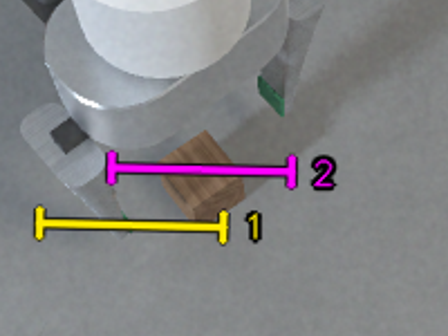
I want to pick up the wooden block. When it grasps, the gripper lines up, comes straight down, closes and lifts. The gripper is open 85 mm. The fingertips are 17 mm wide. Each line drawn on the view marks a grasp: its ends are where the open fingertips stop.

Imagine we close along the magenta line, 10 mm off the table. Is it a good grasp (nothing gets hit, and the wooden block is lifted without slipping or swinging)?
Yes.
